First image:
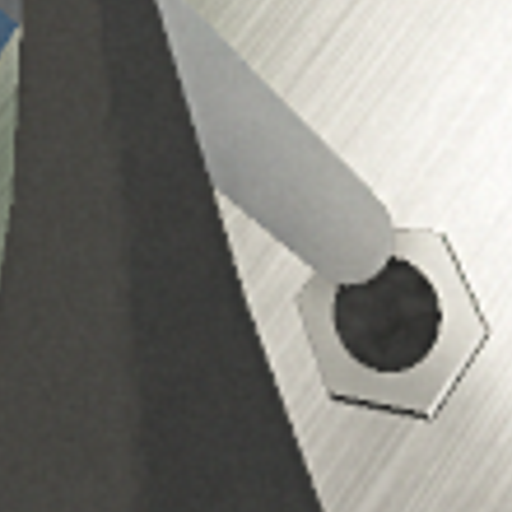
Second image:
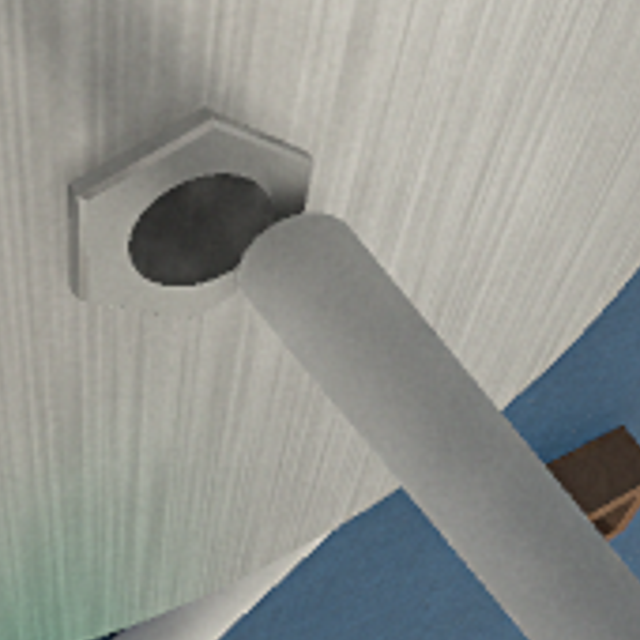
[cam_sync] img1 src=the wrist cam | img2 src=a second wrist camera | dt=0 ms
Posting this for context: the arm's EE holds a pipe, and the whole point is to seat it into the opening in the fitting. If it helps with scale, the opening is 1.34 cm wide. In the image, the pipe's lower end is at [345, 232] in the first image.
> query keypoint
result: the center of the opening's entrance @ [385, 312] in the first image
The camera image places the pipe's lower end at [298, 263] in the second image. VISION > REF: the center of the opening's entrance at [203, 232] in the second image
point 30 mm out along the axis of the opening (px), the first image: [289, 210]
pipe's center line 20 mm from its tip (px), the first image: [285, 177]
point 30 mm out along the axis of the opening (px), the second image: [430, 497]
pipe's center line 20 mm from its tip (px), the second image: [429, 421]
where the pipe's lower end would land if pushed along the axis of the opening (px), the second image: [287, 248]
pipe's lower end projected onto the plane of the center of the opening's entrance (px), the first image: [350, 238]
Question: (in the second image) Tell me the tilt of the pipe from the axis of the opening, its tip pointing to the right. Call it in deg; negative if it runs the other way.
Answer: 1
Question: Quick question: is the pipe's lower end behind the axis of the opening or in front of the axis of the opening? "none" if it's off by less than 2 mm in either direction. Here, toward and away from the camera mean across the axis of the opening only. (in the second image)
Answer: behind
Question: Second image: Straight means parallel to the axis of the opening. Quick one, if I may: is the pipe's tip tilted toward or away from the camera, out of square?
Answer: Away
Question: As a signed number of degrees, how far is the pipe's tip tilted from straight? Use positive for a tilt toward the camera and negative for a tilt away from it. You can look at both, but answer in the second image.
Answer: -4°
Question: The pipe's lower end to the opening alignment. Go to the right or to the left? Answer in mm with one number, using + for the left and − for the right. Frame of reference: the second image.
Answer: 5.0
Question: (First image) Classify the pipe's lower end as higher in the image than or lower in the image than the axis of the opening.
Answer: higher
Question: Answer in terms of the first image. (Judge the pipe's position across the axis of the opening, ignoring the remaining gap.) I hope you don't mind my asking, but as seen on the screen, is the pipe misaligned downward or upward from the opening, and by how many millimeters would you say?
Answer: Upward, 9.7 mm
